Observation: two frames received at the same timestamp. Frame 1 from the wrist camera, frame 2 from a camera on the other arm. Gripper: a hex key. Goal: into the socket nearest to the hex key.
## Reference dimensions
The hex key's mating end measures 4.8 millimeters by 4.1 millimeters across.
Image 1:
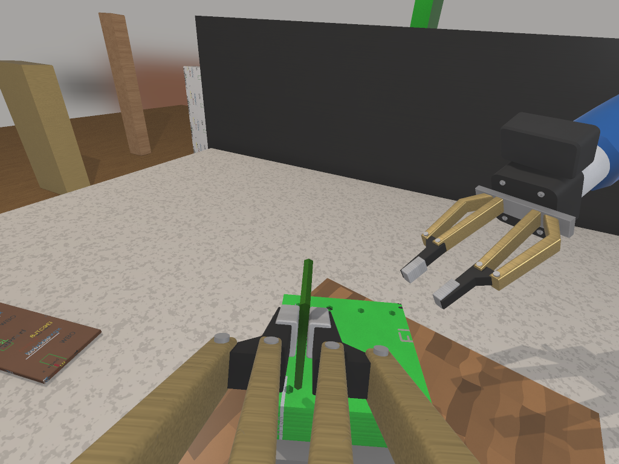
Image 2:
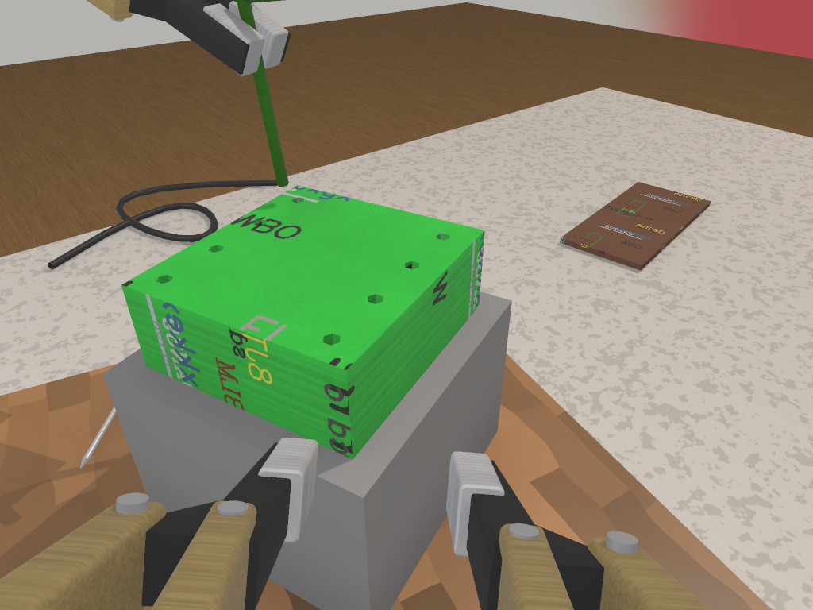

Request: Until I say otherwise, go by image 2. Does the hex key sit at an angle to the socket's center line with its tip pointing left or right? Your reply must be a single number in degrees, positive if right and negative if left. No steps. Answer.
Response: 5
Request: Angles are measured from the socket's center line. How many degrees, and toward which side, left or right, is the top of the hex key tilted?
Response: 5 degrees, left
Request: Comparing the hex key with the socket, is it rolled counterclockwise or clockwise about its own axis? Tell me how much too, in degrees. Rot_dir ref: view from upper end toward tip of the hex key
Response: Can't tell exactly from this view: probably between 11° clockwise and 17° counterclockwise. I'd look again from closer, or from another side.
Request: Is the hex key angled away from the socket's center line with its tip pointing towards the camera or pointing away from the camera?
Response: Towards
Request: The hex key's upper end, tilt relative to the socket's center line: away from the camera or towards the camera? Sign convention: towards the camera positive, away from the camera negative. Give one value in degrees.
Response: -4
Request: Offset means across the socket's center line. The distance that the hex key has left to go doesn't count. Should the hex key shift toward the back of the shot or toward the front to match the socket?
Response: Toward the back
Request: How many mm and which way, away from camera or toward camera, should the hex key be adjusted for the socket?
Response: 2.1 mm away from the camera.
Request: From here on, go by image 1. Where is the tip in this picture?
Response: (298, 385)
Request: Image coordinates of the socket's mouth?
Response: (288, 389)
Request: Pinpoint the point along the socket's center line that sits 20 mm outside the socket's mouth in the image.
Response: (290, 366)
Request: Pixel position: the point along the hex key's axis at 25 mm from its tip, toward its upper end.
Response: (300, 360)
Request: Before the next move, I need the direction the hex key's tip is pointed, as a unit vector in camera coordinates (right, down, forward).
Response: [-0.07, 0.79, 0.60]
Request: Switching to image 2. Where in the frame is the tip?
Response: (283, 185)
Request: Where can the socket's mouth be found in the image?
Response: (298, 200)
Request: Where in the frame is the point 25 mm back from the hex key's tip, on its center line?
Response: (269, 121)
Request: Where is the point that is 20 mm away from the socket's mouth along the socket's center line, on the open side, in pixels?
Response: (292, 152)
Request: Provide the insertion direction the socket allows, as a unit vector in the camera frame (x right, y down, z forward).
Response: [0.00, 0.83, 0.56]
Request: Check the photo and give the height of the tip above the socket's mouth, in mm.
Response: 7.8
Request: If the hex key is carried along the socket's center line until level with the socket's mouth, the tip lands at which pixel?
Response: (285, 203)
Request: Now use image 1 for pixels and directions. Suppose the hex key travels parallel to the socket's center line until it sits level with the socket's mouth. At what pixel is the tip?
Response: (297, 394)
